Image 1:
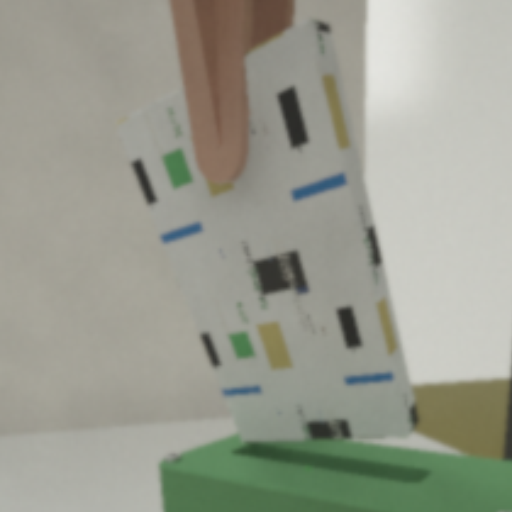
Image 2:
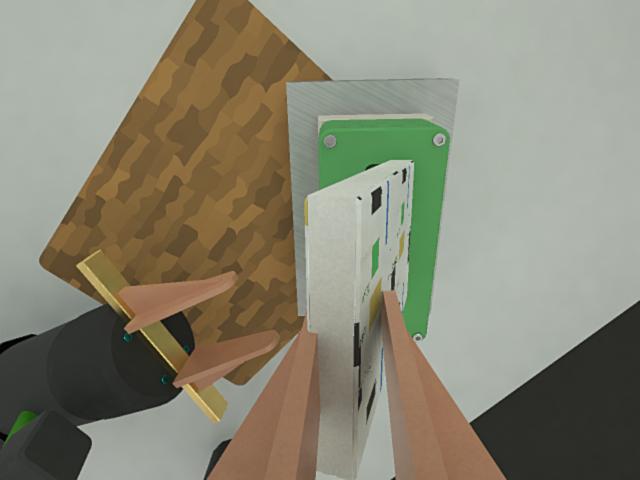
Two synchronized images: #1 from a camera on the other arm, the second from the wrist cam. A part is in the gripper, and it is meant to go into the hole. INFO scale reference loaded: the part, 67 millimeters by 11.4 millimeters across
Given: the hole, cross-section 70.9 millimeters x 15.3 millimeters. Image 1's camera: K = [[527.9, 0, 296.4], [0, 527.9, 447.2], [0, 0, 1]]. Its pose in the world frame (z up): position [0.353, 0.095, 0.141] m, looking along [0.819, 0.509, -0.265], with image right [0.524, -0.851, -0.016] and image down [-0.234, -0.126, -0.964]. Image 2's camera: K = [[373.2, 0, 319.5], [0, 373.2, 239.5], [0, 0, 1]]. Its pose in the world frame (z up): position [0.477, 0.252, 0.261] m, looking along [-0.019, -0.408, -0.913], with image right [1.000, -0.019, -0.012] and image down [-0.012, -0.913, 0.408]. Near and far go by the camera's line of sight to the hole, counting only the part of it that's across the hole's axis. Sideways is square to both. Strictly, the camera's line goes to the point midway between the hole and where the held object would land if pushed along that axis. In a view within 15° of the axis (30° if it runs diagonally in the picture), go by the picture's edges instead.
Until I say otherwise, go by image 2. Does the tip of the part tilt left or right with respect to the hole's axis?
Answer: right
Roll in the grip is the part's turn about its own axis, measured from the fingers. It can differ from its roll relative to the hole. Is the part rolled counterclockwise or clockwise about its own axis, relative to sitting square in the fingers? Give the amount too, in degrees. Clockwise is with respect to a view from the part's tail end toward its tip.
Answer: clockwise, 1°
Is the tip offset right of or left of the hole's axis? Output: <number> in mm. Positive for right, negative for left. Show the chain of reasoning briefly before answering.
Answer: Tip at (398, 231), hole at (378, 234)
Gap along the axis ≈ 7.4 mm
Pushed straight in, it lands at (395, 226)
Its miss has a component of 19.3 px right
Scale that way ≈ 2.05 px/mm
Offset = 19.3 / 2.05 = 9.4 mm
Final answer: 9.4
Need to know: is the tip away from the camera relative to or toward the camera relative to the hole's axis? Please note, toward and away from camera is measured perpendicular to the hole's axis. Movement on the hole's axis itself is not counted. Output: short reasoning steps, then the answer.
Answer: Image 2: tip at (398, 231), hole at (378, 234)
Image 1: tip at (323, 432), hole at (323, 461)
Let g be the gap along the axis, d the offset away from image 2's camera, and s the offset to the right in image 2
s ≈ 9.5 mm
In image 2 it looks 1.7 mm out along the axis: 0.42 g + 0.91 d - 0.05 s = 1.7
In image 1 it looks 9.8 mm out along the axis: 0.96 g - 0.03 d + 0.29 s = 9.8
Solving: g = 7.3 mm, d = -1.0 mm
Final answer: toward
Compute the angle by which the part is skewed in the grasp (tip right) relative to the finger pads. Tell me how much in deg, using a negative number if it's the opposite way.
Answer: 14
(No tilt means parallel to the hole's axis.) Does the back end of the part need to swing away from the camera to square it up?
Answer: Yes
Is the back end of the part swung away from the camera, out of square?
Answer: No
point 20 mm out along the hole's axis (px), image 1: (323, 402)
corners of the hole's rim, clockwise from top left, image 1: (226, 452), (252, 443), (434, 470), (417, 484)
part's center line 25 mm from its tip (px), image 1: (303, 367)
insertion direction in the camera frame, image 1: [0.02, 0.96, 0.27]
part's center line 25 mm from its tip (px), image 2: (390, 246)
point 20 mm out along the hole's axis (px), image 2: (383, 252)
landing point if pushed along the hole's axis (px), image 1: (323, 453)
